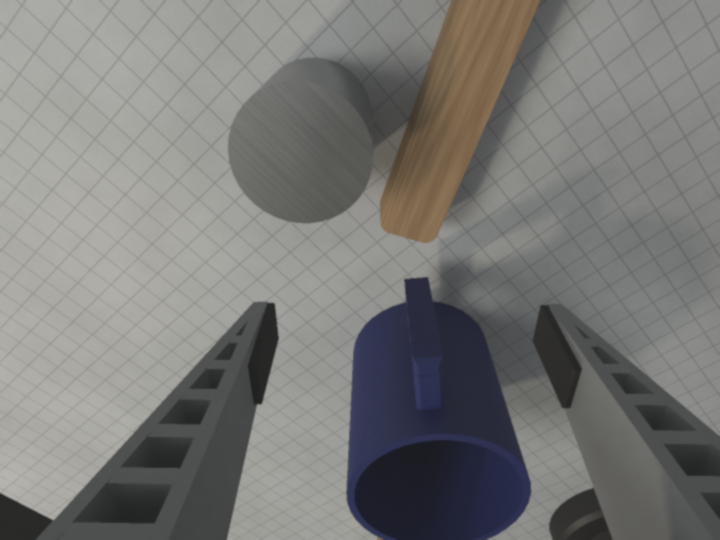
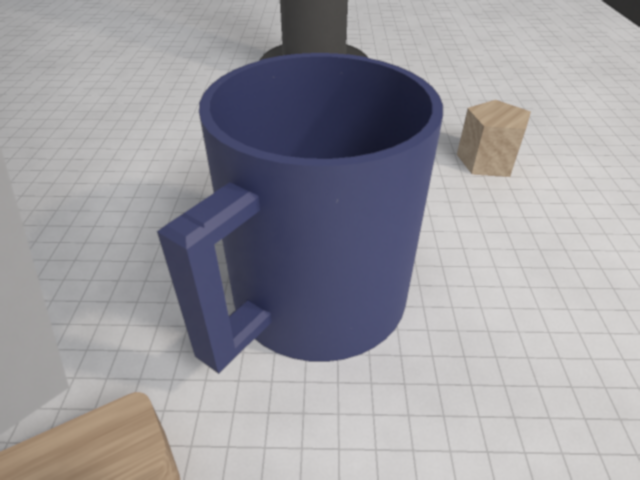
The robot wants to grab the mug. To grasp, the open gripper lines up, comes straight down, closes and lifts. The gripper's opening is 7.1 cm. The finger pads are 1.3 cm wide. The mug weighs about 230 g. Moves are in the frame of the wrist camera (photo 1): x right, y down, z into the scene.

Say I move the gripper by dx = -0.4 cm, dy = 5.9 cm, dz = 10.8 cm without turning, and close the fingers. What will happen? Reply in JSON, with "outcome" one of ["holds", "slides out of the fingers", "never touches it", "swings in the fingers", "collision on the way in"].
{"outcome": "holds"}
